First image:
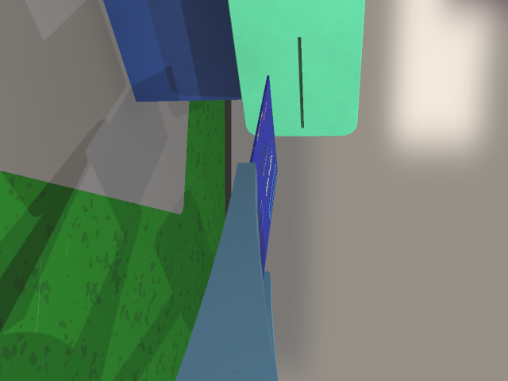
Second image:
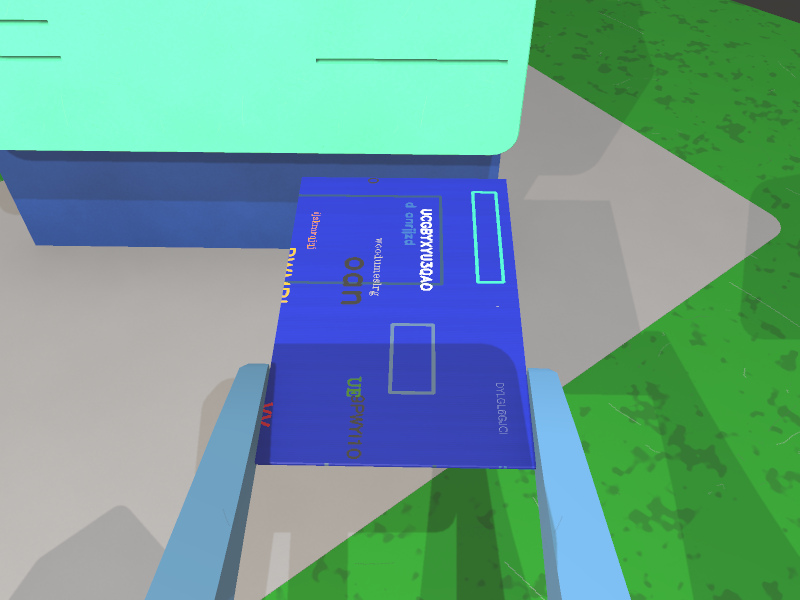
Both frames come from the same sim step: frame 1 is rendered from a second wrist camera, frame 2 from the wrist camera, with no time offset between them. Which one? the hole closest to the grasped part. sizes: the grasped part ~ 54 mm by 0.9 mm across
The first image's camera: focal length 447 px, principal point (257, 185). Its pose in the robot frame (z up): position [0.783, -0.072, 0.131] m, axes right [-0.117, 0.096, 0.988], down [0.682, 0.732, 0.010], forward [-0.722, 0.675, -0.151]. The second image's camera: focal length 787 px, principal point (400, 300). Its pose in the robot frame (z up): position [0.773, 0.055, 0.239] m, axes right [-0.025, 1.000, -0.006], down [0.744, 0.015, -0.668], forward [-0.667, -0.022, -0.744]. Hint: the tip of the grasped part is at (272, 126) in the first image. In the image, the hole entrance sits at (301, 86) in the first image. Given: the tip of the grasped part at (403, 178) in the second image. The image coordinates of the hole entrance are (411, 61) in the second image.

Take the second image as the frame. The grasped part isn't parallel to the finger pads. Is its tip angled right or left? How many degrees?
0°
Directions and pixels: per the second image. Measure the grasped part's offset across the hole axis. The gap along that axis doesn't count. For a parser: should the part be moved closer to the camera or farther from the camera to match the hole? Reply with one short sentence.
It should be moved closer to the camera.
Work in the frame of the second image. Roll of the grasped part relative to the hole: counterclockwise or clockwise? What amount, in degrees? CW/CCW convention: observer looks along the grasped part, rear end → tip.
0°
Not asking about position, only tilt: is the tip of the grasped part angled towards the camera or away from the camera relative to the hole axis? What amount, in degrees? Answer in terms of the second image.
0°
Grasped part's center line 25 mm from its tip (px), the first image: (267, 160)
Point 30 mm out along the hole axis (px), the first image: (298, 118)
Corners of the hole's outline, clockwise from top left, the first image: (297, 38), (301, 38), (304, 127), (300, 127)
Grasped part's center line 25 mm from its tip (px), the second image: (401, 244)
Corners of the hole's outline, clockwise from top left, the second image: (317, 58), (505, 59), (505, 65), (318, 63)
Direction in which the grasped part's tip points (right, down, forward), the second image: [0.02, -0.74, 0.67]
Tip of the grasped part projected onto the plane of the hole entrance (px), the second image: (406, 96)
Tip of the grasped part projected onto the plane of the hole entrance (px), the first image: (279, 84)
